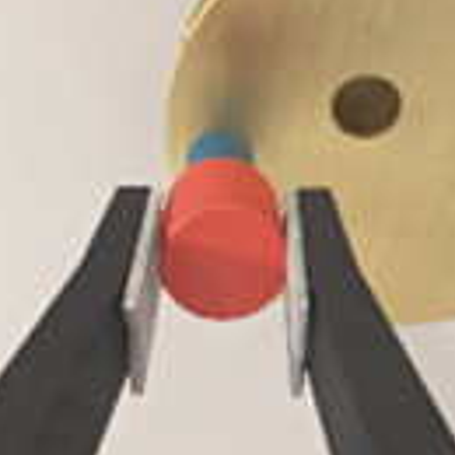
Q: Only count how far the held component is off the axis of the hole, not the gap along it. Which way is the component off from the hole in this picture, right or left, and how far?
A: Left, 32.0 mm
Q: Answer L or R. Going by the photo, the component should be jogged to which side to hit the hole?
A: R
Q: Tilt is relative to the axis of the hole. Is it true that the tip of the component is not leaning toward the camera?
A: Yes
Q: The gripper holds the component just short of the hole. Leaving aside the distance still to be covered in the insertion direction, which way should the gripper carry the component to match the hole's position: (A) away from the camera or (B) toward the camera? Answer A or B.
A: B
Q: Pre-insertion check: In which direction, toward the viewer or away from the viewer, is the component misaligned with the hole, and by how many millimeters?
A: Away from the viewer, 11.6 mm
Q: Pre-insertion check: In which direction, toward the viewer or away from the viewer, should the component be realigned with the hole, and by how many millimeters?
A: Toward the viewer, 11.6 mm
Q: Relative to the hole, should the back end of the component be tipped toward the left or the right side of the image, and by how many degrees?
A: Toward the left side, 5.5 degrees
